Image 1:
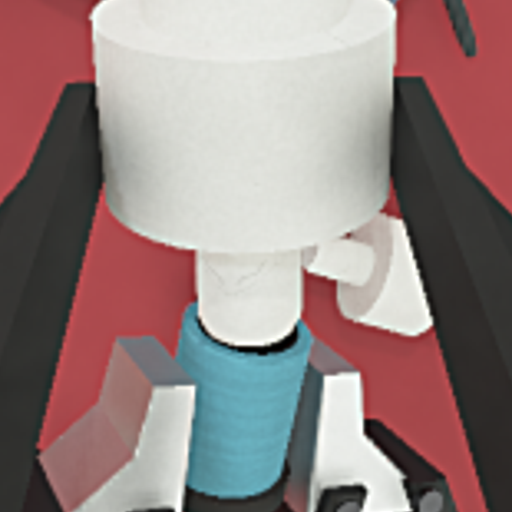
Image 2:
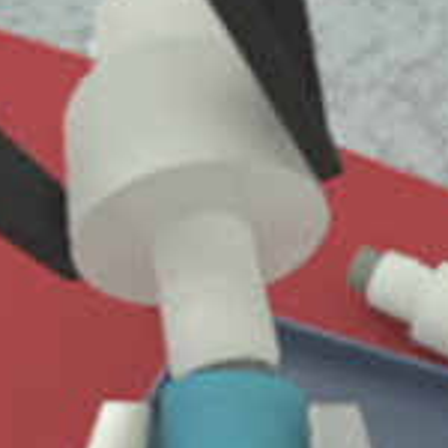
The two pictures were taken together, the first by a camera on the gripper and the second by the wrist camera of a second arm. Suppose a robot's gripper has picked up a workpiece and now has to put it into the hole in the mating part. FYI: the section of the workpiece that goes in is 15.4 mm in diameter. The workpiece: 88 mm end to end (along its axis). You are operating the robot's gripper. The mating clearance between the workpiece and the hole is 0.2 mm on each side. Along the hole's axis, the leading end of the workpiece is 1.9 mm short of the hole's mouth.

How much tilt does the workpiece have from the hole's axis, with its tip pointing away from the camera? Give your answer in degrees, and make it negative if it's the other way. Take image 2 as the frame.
-2
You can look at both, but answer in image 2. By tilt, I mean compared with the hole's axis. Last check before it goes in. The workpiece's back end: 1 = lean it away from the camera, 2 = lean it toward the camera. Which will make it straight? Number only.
2
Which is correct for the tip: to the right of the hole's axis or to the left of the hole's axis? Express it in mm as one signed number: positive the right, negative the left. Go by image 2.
-0.7
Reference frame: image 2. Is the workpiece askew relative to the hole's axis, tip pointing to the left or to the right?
right
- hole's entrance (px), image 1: (248,325)
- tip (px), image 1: (250,320)
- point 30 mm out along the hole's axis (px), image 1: (286,143)
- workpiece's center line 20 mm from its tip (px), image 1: (247,200)
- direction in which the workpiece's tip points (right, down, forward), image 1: [0.01, 0.92, 0.39]
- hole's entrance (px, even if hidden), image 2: (232,393)
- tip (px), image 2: (227,377)
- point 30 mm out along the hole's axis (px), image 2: (237,212)
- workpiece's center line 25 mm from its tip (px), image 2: (199,230)
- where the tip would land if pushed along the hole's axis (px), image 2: (227,390)
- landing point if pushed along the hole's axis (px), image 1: (247,331)
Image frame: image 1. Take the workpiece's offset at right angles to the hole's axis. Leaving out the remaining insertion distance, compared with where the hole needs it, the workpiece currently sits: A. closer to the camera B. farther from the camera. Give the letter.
A
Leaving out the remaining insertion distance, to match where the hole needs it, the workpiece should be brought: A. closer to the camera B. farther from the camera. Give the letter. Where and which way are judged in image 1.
B
